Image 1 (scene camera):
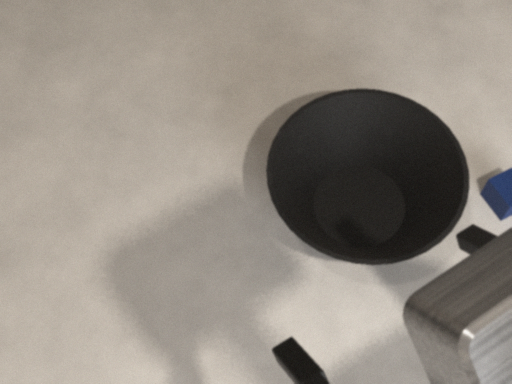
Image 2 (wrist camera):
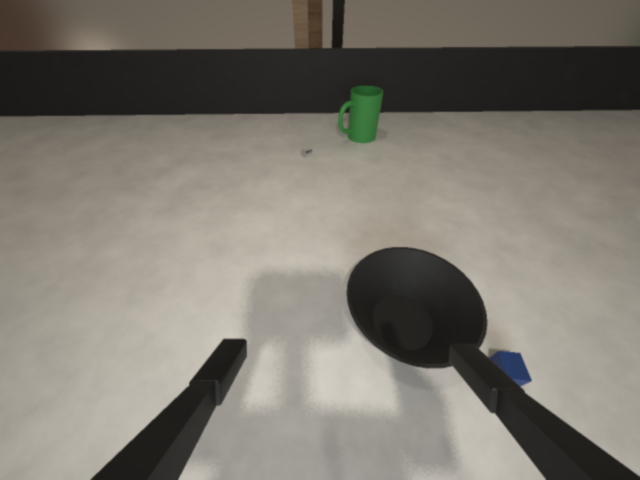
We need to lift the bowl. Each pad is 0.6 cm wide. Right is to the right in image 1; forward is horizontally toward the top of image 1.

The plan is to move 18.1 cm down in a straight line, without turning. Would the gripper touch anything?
Yes
